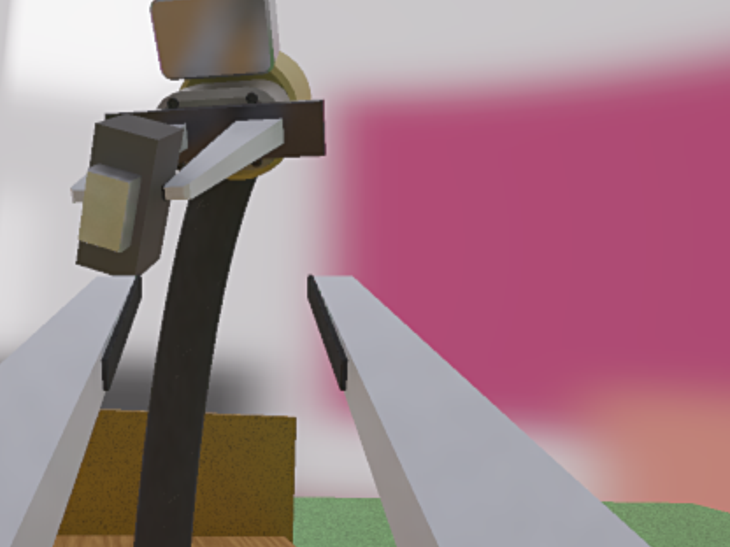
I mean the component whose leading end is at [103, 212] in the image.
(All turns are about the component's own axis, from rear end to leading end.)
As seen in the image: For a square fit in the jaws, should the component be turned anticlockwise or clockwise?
anticlockwise

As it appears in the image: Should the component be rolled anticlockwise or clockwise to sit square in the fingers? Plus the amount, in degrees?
anticlockwise, 17 degrees
